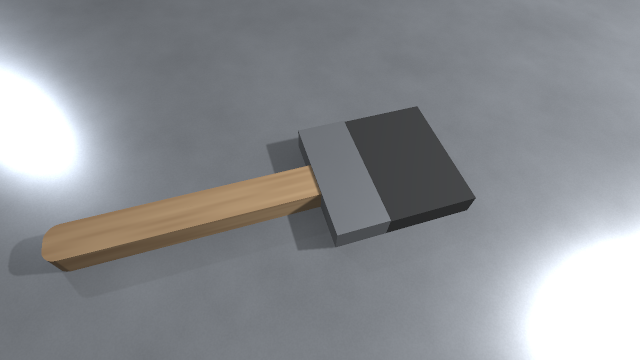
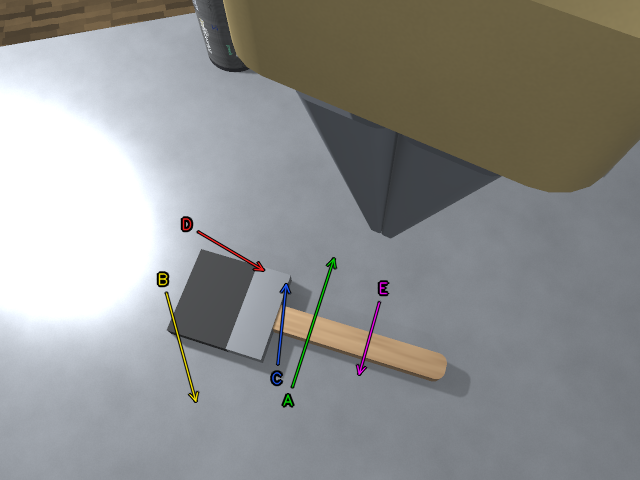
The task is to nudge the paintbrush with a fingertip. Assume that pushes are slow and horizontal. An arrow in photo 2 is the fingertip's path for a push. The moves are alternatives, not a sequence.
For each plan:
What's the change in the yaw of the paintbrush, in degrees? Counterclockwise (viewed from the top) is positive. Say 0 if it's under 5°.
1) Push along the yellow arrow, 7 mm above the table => 25
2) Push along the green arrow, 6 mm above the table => 45
